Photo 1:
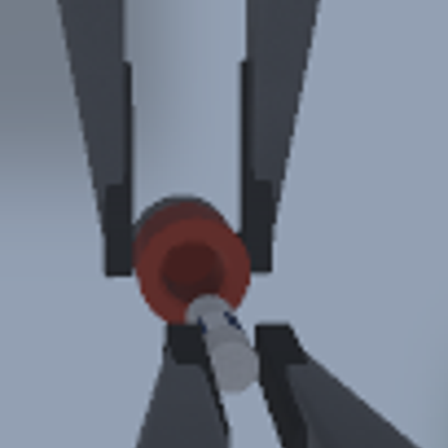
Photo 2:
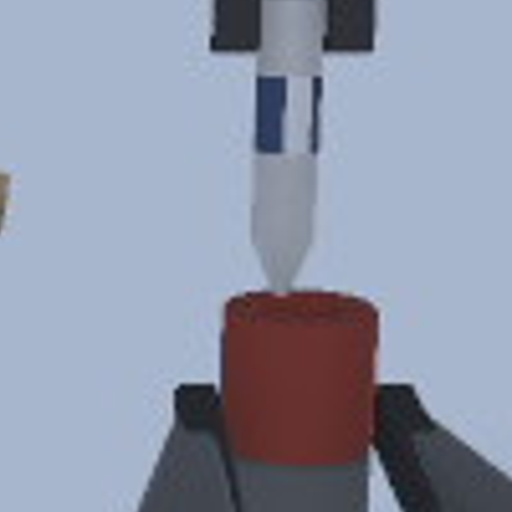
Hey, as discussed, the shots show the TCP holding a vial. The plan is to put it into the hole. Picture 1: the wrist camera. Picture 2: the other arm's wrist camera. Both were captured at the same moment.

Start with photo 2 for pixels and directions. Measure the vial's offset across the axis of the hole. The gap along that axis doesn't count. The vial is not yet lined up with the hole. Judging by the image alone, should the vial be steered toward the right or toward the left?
Toward the right

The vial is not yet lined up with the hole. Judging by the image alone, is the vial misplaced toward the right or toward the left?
Toward the left

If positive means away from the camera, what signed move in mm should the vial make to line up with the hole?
-6 mm

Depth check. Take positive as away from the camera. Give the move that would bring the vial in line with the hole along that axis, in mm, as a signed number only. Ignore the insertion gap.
-6

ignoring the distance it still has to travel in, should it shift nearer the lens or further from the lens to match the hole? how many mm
nearer the lens, 6 mm
